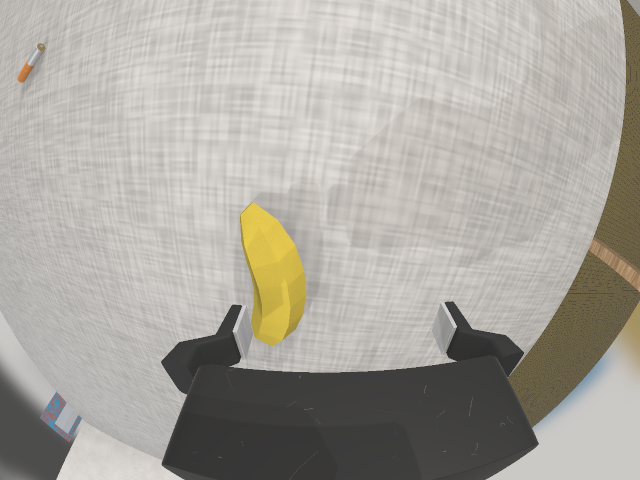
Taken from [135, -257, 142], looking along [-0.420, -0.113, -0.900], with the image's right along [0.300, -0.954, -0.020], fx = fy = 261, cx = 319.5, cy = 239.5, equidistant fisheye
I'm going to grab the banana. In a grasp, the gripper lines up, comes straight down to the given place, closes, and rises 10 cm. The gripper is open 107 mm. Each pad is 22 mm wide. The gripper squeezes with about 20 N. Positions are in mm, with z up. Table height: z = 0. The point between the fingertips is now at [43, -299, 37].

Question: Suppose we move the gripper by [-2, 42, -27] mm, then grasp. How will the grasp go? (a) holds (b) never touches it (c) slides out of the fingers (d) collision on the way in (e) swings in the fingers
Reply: a

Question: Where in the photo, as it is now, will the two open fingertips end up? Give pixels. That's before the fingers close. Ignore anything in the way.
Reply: [200, 275] and [363, 276]

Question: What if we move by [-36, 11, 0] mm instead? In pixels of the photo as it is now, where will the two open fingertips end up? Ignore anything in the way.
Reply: [227, 351] and [391, 354]

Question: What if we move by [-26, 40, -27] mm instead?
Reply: [201, 302] and [352, 307]
